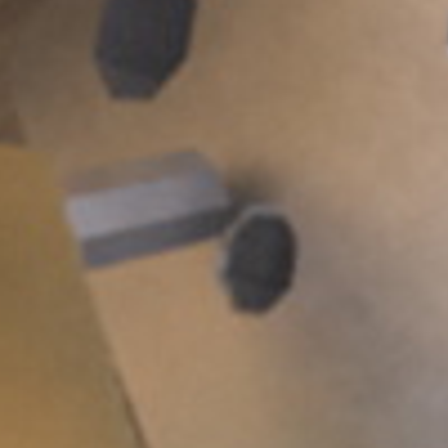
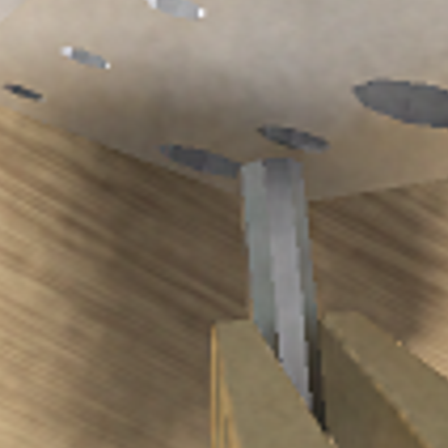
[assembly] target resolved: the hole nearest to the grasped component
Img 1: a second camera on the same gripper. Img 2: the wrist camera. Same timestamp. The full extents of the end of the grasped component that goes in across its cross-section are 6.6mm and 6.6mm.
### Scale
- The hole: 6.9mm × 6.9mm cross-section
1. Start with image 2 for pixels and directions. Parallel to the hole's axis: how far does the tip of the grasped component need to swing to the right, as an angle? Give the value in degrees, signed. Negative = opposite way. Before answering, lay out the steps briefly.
Tip at (269, 168)
20 mm back along its center line: (285, 352)
If it were straight, that would be at (215, 348)
The difference has a component of 67.5 px to the right
At about 9.61 px/mm, that's 67.5 / 9.61 = 7.0 mm
Its rear end leans asin(7.0 / 20) = 20° that way, so its tip points to the left
=> 20

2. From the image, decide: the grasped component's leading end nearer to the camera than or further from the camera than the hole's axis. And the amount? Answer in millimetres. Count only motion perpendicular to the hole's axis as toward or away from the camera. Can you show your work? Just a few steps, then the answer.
Image 2: tip at (269, 168), hole at (294, 139)
Image 1: tip at (196, 196), hole at (256, 260)
Let g be the gap along the axis, d the offset away from image 2's camera, and s the offset to the right in image 2
s ≈ -1.8 mm
In image 2 it looks 3.7 mm out along the axis: 0.97 g + 0.25 d = 3.7
In image 1 it looks 5.4 mm out along the axis: 0.7 g + 0.68 d + 0.19 s = 5.4
Solving: g = 2.2 mm, d = 6.1 mm
=> 6.1 mm further

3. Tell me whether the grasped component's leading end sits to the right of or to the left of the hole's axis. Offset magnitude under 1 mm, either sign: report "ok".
left

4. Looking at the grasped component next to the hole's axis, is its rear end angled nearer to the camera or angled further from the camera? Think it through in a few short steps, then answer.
If it were straight, the grasped component would be seen about 77° from end-on
It's seen about 72° from end-on
Its rear end leans 77 - 72 = 5° nearer to the camera, so its tip points further from the camera
=> nearer
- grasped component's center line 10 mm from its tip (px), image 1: (90, 219)
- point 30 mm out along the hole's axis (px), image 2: (210, 422)
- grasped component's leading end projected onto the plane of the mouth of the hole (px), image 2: (274, 148)
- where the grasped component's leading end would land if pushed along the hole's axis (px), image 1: (218, 202)
